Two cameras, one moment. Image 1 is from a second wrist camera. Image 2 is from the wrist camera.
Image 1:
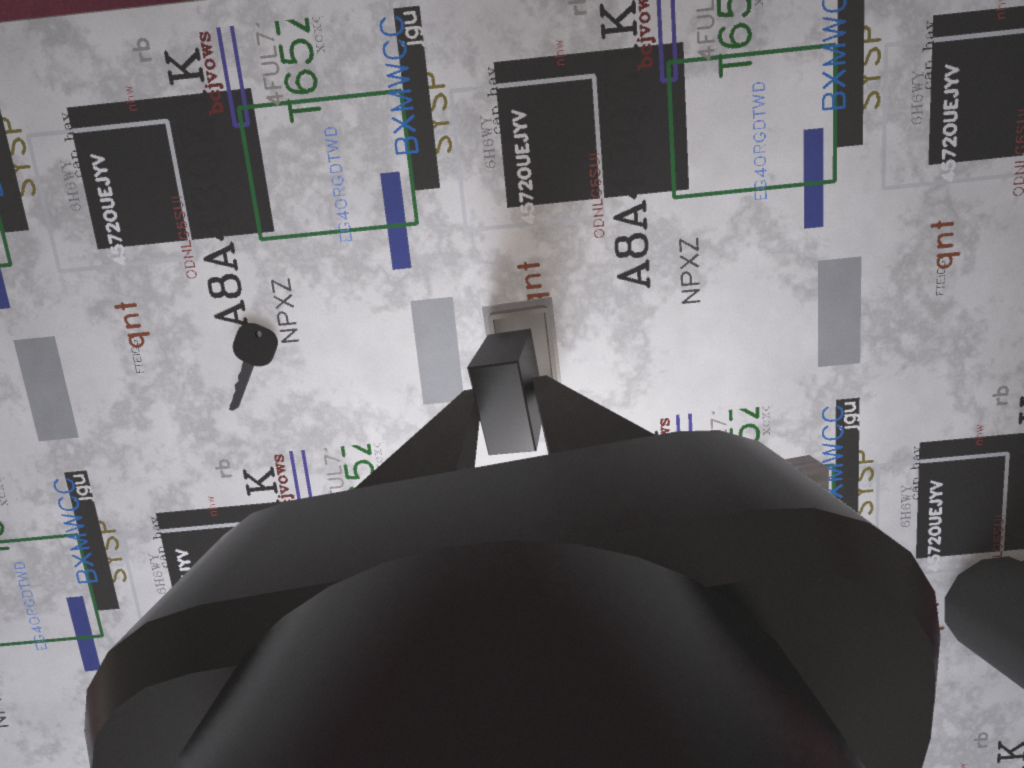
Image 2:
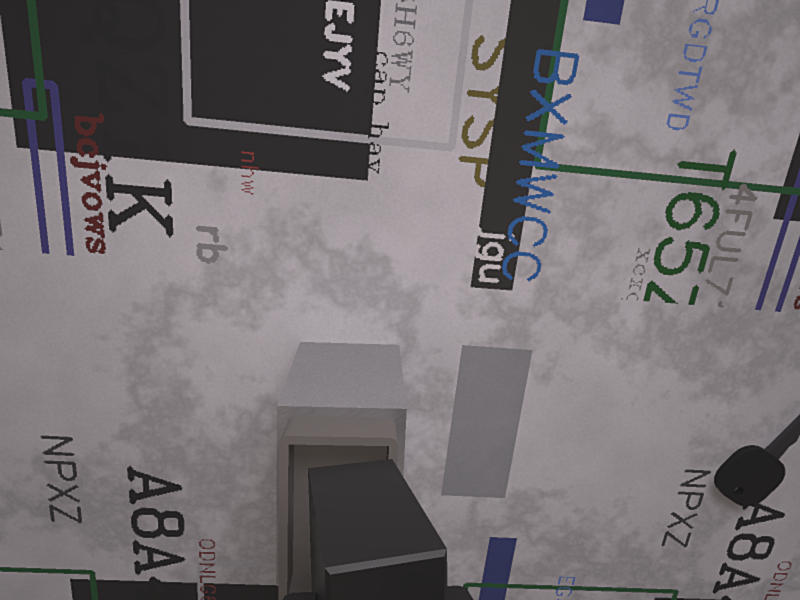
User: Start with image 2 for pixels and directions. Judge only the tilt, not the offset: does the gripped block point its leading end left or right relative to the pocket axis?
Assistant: Left

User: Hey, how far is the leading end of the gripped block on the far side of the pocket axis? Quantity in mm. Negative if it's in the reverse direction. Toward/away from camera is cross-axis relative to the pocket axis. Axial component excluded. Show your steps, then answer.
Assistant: Image 2: leading end at [352, 541], pocket at [336, 525]
Image 1: leading end at [517, 370], pocket at [524, 361]
Let g be the gap along the axis, d the offset away from image 2's camera, and s the offset to the right in image 2
s ≈ 4.0 mm
In image 2 it looks 3.1 mm out along the axis: 0.55 g + 0.83 d - 0.02 s = 3.1
In image 1 it looks 3.6 mm out along the axis: 0.23 g - 0.97 d - 0.11 s = 3.6
Solving: g = 8.9 mm, d = -2.1 mm
Final answer: -2.1

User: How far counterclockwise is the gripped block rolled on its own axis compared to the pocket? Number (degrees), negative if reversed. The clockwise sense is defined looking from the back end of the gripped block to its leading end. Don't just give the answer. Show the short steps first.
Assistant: Across its leading end, its midline runs from [313, 546] to [390, 535]
Matched to the pocket, that would run from [313, 544] to [390, 537]
So it's rolled about 3° counterclockwise
Final answer: 3

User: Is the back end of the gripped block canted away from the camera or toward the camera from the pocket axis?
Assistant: Toward

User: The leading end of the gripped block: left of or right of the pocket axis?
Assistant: Right
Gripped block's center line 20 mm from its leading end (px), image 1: [510, 388]
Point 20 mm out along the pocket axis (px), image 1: [527, 371]
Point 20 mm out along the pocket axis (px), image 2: [330, 581]
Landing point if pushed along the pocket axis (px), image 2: [353, 518]
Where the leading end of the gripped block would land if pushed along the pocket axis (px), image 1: [516, 365]
